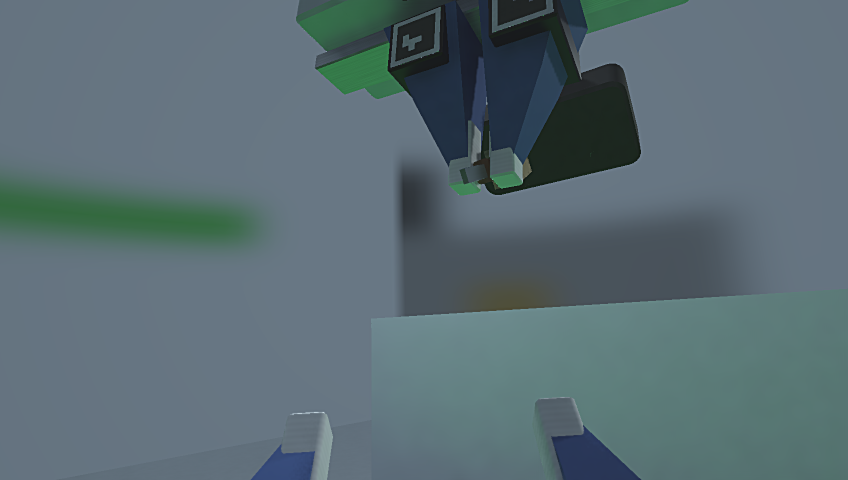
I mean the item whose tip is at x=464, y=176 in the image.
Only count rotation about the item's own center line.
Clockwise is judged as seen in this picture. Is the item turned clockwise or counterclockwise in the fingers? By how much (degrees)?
counterclockwise, 6°
